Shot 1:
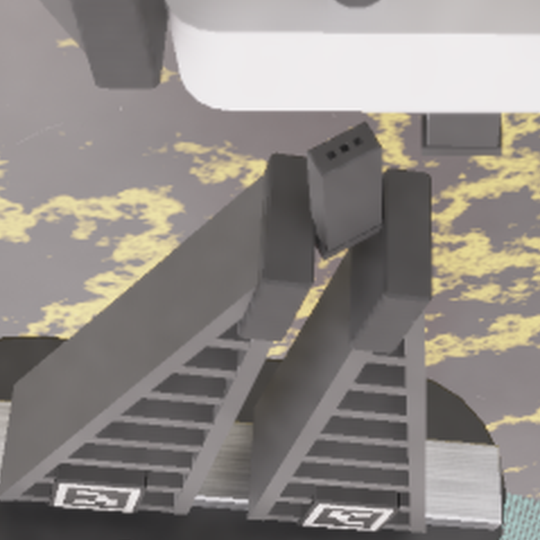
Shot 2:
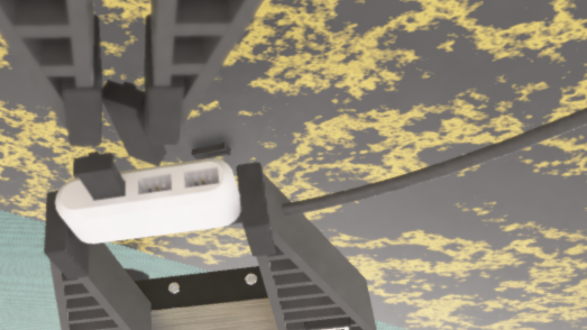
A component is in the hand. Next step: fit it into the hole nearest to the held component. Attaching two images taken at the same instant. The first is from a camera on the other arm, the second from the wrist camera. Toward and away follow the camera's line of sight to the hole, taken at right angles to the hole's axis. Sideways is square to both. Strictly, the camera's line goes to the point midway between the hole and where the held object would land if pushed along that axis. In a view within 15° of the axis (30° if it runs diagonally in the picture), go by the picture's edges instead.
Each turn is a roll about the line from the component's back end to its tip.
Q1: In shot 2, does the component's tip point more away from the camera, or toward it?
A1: away

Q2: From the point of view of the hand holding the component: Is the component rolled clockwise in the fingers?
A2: yes

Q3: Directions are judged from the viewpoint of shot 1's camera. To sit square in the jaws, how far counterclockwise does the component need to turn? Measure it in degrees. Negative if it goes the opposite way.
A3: -31

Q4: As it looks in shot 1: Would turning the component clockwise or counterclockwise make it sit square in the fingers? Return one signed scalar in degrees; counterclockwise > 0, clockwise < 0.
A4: -31
